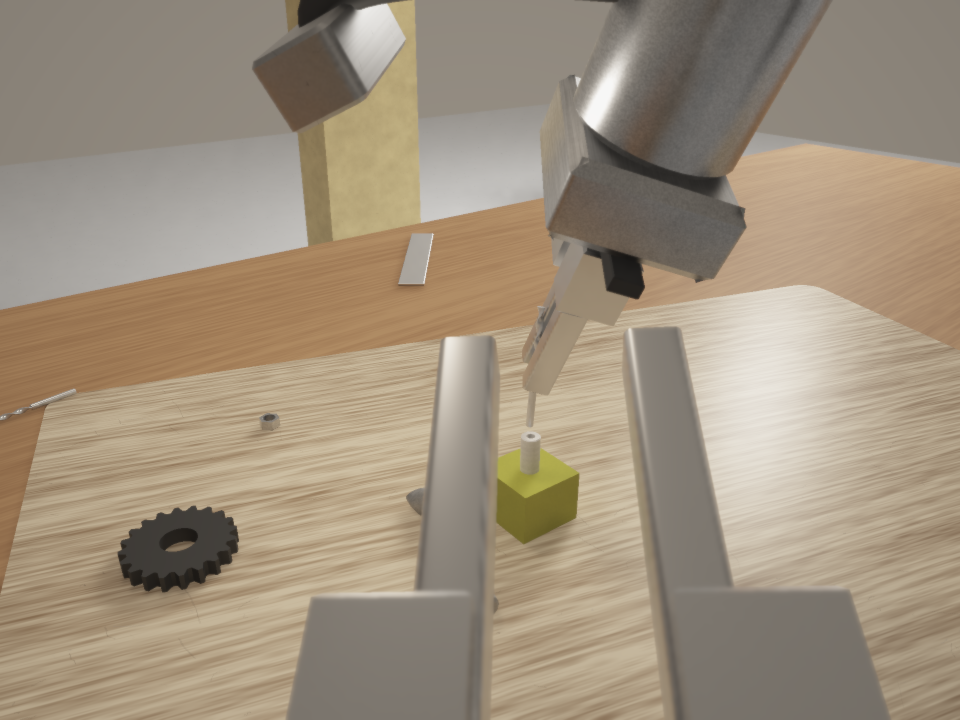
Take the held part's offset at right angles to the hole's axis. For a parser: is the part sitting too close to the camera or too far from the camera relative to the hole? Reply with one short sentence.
It is too far from the camera.

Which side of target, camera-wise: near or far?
Far.

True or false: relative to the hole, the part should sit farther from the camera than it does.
False

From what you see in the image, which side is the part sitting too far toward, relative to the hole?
The left

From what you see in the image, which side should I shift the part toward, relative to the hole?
The right

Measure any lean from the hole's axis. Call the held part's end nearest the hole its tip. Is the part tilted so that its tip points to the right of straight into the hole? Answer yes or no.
no

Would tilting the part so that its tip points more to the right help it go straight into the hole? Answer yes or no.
yes

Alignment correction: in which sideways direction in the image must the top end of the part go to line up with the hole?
Left
